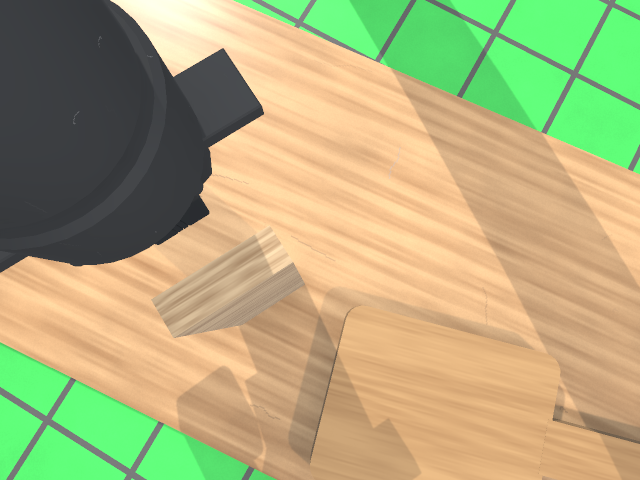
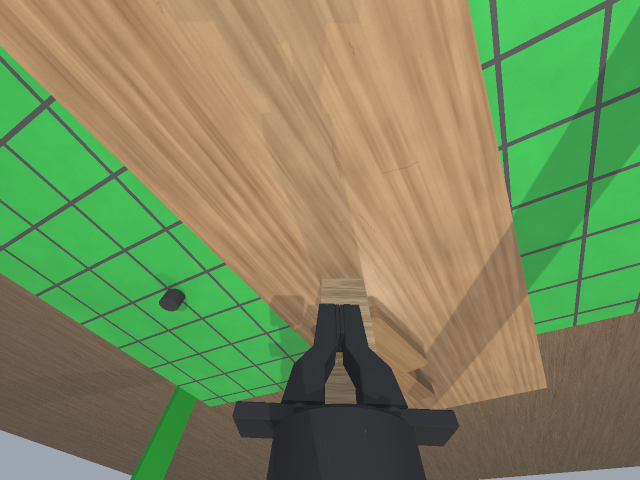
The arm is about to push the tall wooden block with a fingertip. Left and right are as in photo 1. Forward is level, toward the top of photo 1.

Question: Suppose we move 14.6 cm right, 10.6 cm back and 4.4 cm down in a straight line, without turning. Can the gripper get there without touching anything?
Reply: No
